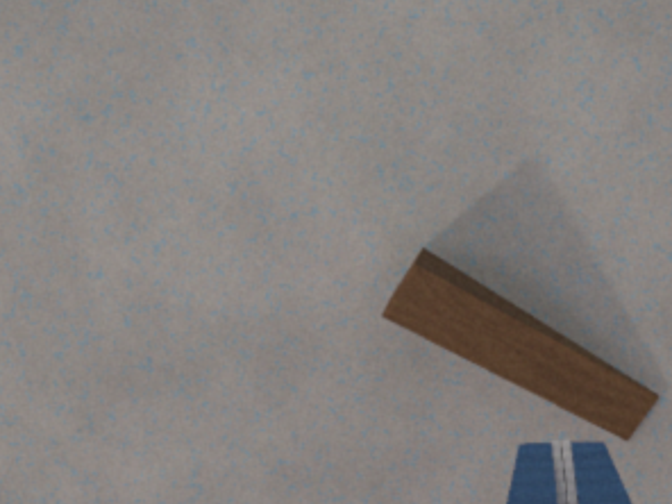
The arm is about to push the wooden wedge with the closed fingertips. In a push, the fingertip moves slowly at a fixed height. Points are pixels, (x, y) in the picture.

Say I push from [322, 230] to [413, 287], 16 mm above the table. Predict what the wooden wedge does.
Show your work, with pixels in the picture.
In the picture, it goes mostly right.
The center of mass is at [494, 332]. Projected to the push's height, it's at [494, 337].
The push's line passes through the center of mass.
Pushing right, through the center of mass, slides it with almost no turn.
Answer: It slides along with almost no turn.
